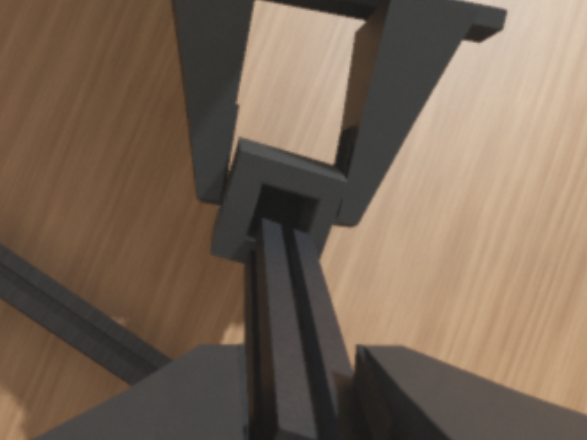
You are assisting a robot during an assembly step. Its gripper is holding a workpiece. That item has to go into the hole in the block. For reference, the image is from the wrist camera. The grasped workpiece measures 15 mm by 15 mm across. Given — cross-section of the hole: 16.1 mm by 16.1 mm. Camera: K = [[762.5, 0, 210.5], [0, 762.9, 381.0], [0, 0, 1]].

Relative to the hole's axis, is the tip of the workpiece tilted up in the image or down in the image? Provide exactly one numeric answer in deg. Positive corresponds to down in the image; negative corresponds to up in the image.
-0.7

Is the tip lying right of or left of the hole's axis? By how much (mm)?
Left, 1 mm

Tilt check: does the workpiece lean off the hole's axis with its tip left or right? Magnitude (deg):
Right, 1.2°

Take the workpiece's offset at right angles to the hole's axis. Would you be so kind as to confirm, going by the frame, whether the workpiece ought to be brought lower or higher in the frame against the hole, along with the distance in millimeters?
Higher, 9 mm

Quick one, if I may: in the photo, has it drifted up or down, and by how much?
Down, 9 mm

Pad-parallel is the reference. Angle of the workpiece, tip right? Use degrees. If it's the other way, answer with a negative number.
1.1

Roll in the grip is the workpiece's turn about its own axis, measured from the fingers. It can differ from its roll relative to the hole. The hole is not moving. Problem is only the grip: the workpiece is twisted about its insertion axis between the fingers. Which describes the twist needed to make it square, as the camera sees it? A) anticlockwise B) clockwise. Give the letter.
A

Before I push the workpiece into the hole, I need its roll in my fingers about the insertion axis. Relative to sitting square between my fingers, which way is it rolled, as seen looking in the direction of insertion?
Clockwise

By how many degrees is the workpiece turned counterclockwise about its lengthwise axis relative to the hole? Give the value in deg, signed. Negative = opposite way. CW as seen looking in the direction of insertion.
-2.7

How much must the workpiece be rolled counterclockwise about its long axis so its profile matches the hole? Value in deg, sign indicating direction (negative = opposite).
2.7

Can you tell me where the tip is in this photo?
[277, 251]

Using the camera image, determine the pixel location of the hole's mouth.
[281, 220]

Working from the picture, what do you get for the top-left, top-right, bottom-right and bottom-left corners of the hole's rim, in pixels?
[262, 184], [317, 200], [299, 255], [245, 239]

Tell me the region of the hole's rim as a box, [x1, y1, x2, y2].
[245, 184, 317, 255]

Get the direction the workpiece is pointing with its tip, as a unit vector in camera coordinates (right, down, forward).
[0.04, -0.43, 0.90]

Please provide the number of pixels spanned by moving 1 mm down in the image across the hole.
3.6

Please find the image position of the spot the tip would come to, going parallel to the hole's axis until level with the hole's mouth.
[277, 250]

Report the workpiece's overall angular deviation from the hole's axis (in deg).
1.4°
